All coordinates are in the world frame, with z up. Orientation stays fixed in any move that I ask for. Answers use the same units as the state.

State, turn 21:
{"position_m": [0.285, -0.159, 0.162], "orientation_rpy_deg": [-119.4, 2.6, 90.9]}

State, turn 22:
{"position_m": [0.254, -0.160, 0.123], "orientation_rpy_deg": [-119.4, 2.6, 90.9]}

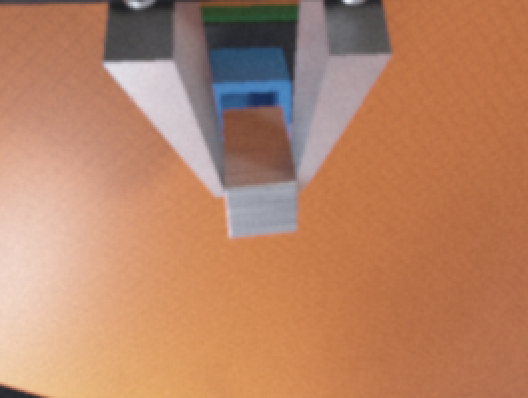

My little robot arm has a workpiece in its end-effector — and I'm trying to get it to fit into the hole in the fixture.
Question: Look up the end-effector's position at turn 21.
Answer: [0.285, -0.159, 0.162]

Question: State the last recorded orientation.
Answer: [-119.4, 2.6, 90.9]

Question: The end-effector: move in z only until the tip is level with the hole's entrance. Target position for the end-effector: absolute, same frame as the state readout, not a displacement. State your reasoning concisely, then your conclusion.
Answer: Now at [0.254, -0.160, 0.123]
Move by [0.000, 0.000, -0.025]
x: 0.254 + 0.000 = 0.254
y: -0.160 + 0.000 = -0.160
z: 0.123 - 0.025 = 0.098
So: [0.254, -0.160, 0.098]

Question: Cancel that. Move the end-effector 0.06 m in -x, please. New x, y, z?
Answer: [0.194, -0.160, 0.123]
